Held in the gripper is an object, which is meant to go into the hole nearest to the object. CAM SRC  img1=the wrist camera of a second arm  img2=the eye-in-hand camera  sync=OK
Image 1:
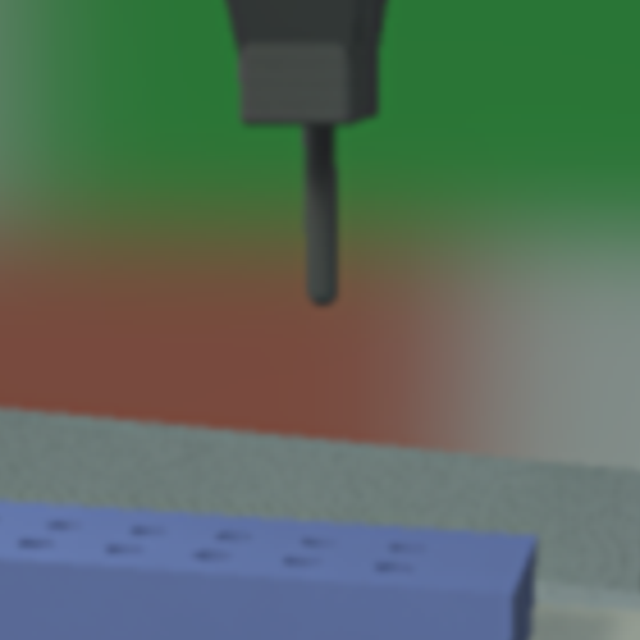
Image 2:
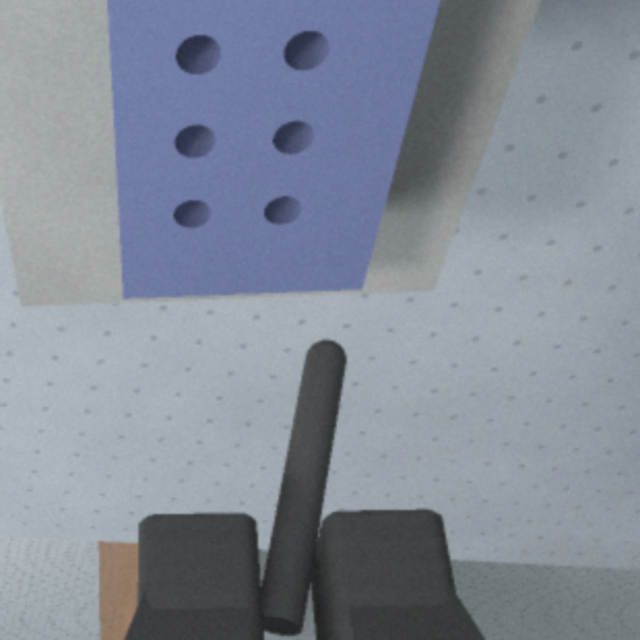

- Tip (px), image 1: [323, 305]
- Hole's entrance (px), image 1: [320, 542]
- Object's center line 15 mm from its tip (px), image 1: [320, 187]
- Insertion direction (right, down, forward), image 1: [-0.04, 0.96, 0.29]
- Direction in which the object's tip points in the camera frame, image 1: [-0.01, 0.85, 0.53]
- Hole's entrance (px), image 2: [293, 137]
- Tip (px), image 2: [328, 344]
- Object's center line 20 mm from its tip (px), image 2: [297, 519]
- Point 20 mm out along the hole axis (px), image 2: [315, 268]
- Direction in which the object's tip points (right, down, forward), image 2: [0.23, -0.85, 0.47]
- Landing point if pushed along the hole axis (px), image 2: [293, 136]
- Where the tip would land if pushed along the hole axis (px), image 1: [318, 542]

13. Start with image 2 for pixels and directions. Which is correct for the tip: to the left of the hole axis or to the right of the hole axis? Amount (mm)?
0.1 mm right

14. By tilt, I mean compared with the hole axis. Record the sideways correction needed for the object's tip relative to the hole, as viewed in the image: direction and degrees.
Left, 15°

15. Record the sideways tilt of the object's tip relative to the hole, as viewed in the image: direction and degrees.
Right, 15°

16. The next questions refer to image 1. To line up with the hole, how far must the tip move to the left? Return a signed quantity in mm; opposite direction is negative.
-0.3

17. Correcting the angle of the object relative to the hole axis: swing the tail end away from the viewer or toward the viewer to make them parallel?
Away

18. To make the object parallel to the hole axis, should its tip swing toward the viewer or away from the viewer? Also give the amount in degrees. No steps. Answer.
15° toward
